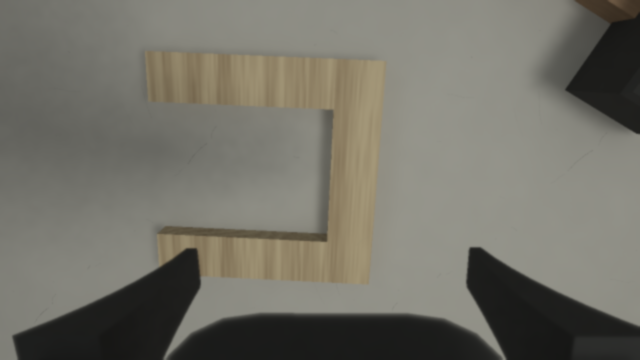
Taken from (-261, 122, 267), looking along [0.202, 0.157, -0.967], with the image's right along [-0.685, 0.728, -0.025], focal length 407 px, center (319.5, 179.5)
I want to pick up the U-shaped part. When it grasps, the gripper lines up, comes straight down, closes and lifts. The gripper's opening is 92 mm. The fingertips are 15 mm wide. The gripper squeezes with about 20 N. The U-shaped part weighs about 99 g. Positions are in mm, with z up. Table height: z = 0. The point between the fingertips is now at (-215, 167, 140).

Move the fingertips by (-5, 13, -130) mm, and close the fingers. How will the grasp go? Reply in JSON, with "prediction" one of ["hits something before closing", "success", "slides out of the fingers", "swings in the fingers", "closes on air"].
{"prediction": "success"}
